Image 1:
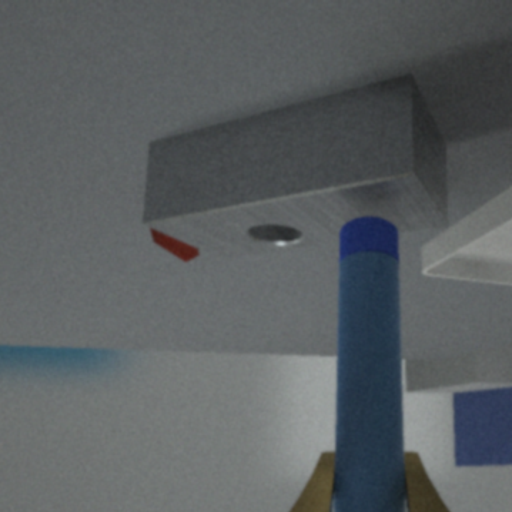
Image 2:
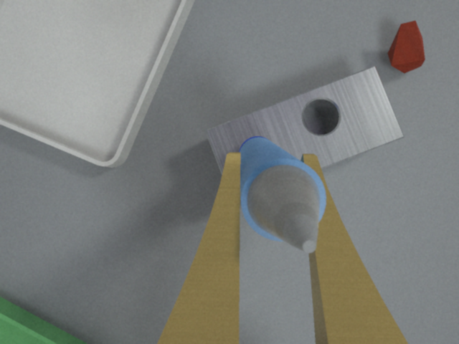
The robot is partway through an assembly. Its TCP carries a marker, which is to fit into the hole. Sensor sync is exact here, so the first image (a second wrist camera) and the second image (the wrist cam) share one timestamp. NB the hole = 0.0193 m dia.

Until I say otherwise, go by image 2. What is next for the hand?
Tilt the marker's rear end 11.2 deg up in the image, pivoting on its leading end. Move the marker 35 mm right and 21 mm up in the image. Then guide it straight in.
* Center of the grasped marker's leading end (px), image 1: (369, 231)
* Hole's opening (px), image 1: (275, 235)
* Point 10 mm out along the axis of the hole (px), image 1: (274, 261)
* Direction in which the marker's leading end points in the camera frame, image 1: [0.00, -0.93, 0.36]
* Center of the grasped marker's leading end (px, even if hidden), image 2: (257, 154)
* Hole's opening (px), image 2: (321, 116)
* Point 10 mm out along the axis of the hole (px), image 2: (326, 112)
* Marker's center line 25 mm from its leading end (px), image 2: (260, 160)
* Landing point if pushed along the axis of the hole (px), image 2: (256, 155)
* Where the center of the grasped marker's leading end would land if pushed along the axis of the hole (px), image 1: (369, 211)

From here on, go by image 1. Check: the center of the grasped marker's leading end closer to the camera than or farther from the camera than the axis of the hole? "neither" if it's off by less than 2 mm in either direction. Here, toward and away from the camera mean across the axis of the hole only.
Closer
